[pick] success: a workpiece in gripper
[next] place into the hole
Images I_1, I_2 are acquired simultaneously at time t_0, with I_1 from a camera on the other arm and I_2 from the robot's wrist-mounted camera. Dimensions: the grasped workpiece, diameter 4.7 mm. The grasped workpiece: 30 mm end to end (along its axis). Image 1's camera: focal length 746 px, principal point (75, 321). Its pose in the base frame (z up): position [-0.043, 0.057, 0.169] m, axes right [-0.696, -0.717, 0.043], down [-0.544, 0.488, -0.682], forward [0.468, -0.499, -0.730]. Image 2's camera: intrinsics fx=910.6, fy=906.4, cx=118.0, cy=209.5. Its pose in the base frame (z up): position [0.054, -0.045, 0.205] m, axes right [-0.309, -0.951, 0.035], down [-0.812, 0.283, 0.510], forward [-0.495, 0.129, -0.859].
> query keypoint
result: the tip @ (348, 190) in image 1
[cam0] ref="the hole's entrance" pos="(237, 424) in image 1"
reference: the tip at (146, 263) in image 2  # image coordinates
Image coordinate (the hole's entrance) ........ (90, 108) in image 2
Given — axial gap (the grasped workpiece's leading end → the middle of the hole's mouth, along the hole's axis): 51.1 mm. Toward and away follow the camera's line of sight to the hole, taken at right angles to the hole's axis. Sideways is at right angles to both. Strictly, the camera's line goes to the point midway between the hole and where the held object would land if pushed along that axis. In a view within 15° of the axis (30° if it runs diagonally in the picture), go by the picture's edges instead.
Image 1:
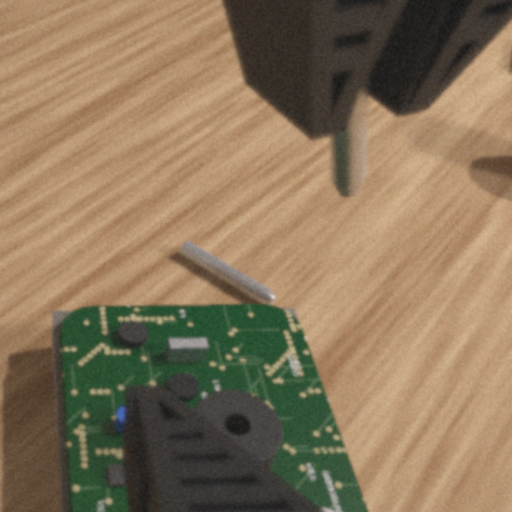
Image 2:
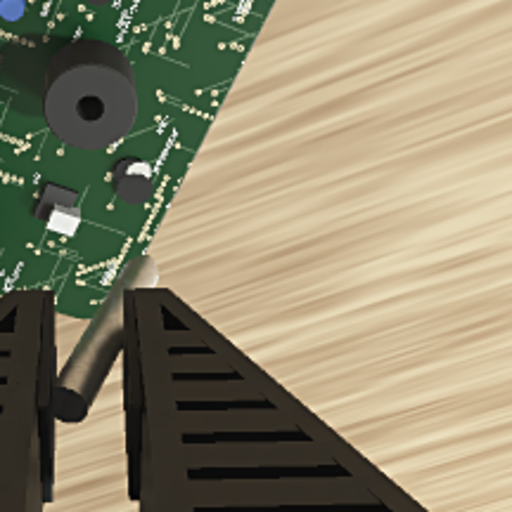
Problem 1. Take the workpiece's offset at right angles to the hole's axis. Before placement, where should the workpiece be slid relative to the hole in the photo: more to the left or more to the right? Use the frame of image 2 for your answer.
It should be slid more to the left.

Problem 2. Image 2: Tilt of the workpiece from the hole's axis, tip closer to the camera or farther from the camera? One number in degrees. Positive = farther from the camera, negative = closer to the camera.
4

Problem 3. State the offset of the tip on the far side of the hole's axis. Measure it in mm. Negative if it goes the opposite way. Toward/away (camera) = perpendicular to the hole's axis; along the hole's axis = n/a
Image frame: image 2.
-0.5

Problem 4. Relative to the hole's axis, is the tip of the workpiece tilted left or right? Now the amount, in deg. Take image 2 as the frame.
Right, 19°

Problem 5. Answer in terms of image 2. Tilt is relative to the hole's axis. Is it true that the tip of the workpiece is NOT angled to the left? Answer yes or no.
yes
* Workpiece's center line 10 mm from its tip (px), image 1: (348, 135)
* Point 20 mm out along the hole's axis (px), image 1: (261, 354)
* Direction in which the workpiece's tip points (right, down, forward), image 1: [0.28, 0.58, 0.76]
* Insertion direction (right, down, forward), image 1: [-0.04, 0.68, 0.73]
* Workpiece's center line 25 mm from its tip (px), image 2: (82, 377)
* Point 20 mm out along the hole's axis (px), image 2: (91, 159)
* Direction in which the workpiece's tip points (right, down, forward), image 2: [0.30, -0.44, 0.85]
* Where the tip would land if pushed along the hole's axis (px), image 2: (128, 103)
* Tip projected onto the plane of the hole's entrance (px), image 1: (264, 408)

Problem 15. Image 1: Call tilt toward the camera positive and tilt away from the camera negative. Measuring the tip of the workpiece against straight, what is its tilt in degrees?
-13°

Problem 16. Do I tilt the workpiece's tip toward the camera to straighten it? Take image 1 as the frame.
Yes.
